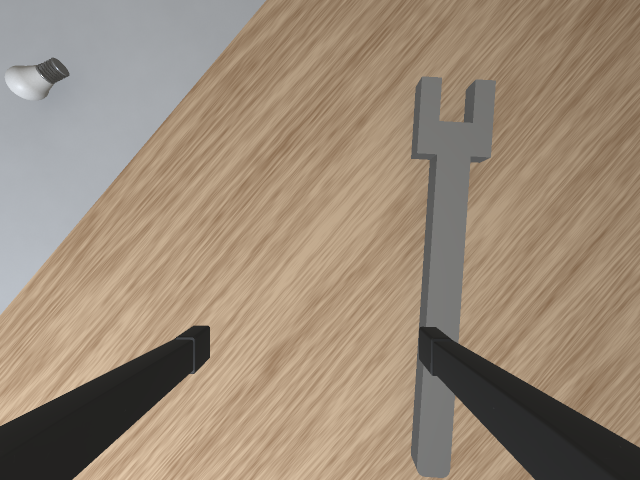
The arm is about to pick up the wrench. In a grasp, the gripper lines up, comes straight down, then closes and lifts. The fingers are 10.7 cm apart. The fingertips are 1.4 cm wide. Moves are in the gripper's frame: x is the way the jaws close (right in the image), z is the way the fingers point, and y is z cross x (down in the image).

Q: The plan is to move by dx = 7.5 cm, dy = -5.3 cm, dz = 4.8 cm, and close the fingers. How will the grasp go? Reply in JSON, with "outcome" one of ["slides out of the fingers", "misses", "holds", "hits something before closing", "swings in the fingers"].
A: {"outcome": "holds"}

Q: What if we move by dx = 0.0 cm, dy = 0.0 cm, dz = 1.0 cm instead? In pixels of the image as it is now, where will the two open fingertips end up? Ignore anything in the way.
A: (217, 335) and (412, 336)

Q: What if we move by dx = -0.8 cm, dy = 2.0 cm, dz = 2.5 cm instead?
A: (214, 360) and (391, 361)

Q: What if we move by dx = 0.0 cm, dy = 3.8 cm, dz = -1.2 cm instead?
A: (199, 432) and (427, 434)
